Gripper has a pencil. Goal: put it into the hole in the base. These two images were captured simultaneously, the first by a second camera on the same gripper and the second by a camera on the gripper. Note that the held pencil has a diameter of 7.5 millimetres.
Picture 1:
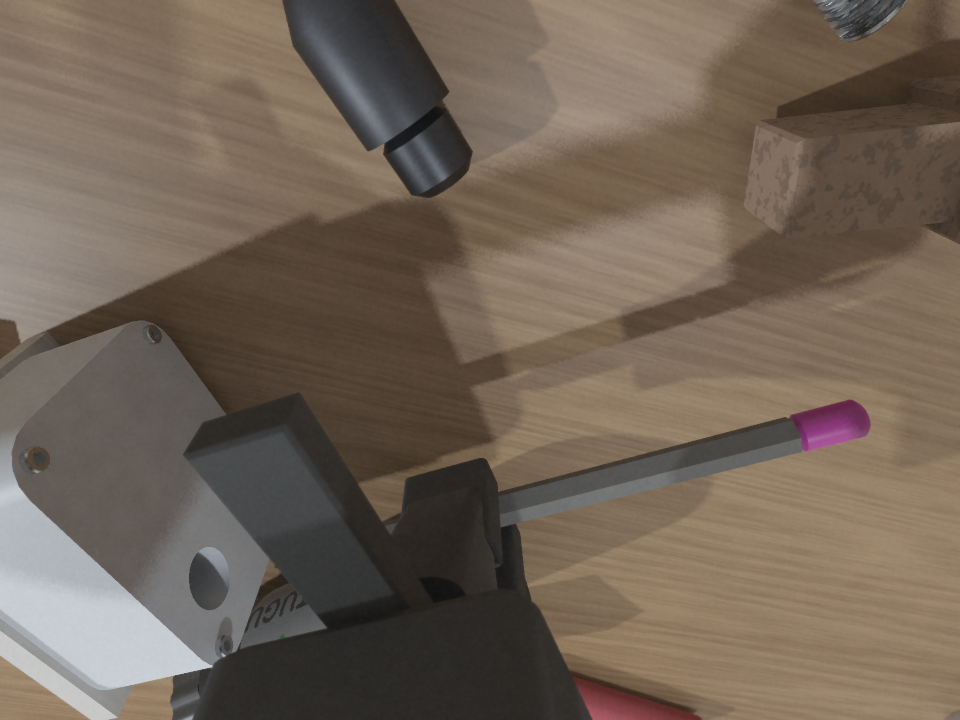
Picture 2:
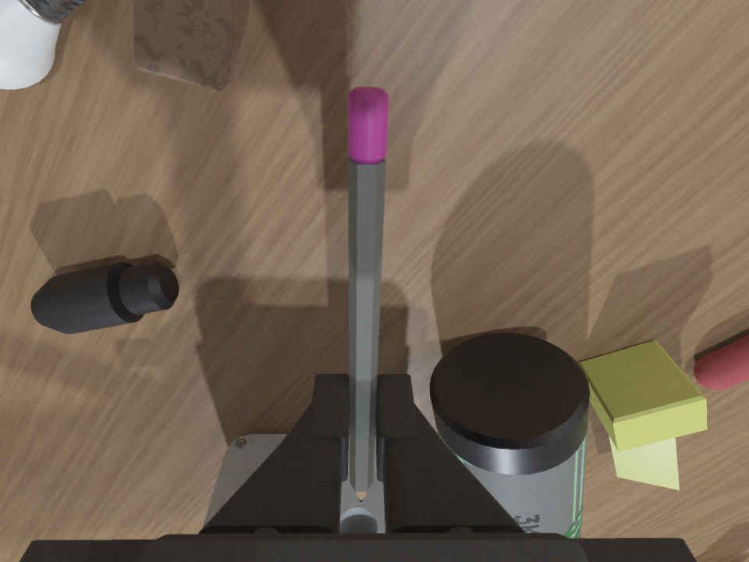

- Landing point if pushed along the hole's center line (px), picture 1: (211, 582)
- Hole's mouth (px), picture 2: (357, 526)
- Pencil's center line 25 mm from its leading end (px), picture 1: (373, 541)
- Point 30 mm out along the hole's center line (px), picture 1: (324, 549)
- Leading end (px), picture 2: (360, 501)

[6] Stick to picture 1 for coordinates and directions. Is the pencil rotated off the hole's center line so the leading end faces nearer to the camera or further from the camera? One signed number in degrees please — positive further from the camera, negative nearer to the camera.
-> 0
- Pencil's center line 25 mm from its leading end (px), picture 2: (361, 453)
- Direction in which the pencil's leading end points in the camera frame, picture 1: [-0.94, 0.29, 0.16]
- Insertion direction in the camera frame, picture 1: [-0.95, 0.28, 0.16]
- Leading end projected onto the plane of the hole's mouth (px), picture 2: (360, 528)
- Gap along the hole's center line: 1.71 cm
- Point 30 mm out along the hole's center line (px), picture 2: (359, 475)
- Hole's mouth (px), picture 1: (210, 577)

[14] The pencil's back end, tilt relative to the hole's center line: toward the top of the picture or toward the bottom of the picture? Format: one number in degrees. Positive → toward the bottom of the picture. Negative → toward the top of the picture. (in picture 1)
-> 0

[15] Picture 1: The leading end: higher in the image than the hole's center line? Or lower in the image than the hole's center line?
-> Lower

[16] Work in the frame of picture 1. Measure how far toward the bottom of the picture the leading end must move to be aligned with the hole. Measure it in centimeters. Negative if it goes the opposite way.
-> -0.11
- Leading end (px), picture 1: (275, 566)

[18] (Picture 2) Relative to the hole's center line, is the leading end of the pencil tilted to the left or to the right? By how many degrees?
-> 0°

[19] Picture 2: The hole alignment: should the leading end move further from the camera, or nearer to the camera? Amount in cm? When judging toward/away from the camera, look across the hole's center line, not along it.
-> 0.07 cm further
